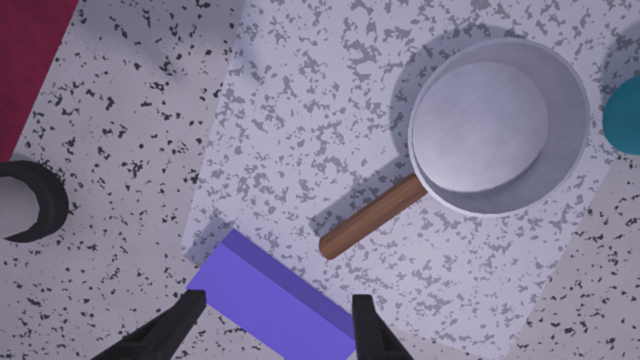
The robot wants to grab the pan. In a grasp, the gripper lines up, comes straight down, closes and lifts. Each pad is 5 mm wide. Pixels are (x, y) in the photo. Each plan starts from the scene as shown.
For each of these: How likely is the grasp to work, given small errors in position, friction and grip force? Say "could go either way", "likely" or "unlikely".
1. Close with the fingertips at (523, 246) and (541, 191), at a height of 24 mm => unlikely
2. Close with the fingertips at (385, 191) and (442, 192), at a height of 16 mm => unlikely
